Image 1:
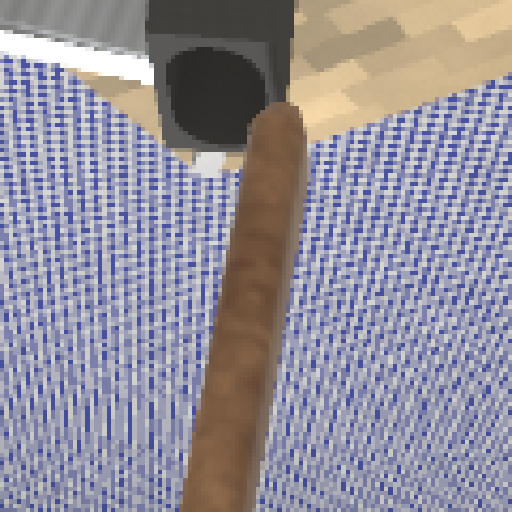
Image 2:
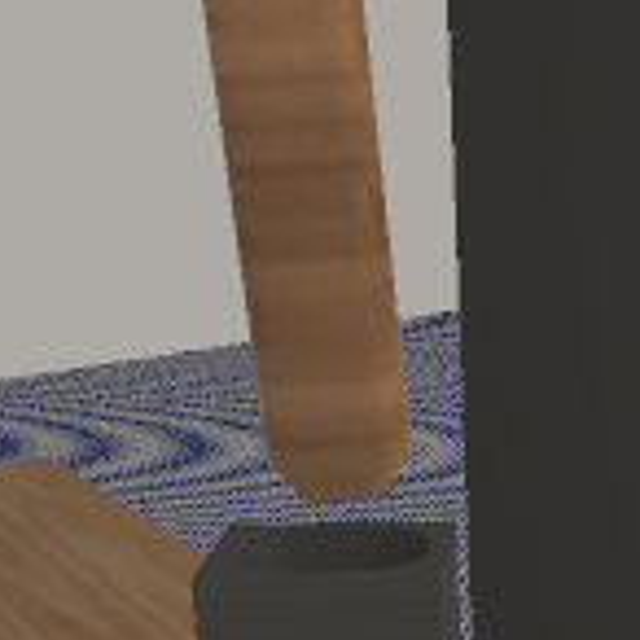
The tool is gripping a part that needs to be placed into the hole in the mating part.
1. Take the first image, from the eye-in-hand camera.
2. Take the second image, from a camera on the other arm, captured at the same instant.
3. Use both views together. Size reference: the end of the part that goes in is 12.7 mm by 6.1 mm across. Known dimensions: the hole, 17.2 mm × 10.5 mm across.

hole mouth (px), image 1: (217, 98)
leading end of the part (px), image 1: (285, 123)
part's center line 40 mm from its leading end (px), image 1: (229, 445)
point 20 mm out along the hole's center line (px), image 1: (201, 256)
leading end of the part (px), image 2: (345, 494)
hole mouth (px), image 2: (330, 548)
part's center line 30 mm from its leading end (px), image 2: (303, 162)
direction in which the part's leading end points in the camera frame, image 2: [0.05, 0.94, 0.34]
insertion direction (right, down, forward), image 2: [0.00, 0.96, 0.28]
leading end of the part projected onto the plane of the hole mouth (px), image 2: (347, 519)
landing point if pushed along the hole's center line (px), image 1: (287, 105)
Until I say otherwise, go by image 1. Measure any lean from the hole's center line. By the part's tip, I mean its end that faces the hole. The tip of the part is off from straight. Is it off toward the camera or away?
away
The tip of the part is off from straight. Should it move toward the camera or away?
toward
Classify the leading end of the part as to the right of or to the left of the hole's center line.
right
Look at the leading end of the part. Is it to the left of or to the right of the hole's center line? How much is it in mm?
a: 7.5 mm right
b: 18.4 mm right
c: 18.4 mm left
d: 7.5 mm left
a
